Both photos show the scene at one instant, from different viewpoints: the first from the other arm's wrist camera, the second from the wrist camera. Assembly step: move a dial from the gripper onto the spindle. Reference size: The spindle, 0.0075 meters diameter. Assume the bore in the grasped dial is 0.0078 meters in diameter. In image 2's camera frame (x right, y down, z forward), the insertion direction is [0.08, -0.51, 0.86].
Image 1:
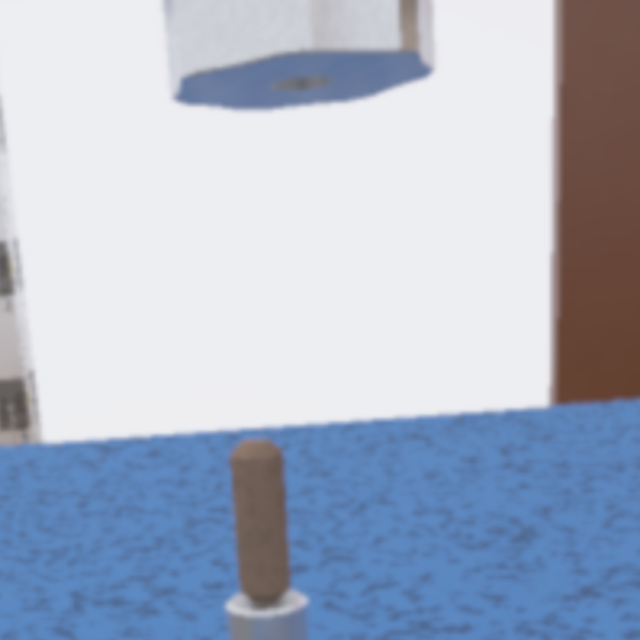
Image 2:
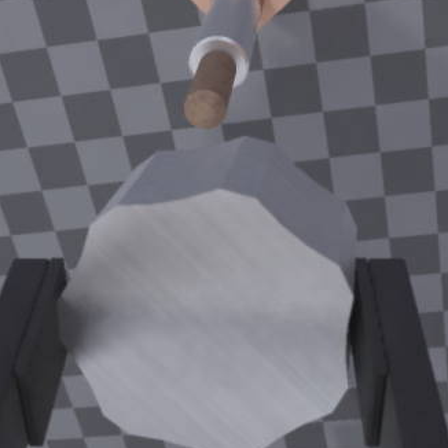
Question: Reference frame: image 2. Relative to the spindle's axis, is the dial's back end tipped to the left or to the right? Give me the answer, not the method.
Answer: Left
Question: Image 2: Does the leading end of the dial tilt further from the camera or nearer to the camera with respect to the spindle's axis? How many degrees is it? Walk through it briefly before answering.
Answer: If it were straight, the dial would be seen about 34° from end-on
It's seen about 27° from end-on
Its back end leans 34 - 27 = 7° nearer to the camera, so its leading end points further from the camera
=> Further, 7 degrees
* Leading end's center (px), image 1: (301, 83)
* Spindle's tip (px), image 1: (255, 441)
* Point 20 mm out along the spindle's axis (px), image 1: (245, 291)
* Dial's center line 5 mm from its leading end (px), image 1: (298, 40)
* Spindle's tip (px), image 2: (203, 113)
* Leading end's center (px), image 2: (230, 259)
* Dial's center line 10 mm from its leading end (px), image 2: (217, 294)
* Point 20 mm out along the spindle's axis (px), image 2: (187, 166)
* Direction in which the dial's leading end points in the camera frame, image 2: [0.13, -0.37, 0.92]
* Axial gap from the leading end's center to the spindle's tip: 44.7 mm
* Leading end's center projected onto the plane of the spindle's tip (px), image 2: (256, 116)
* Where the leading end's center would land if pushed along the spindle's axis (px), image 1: (319, 440)
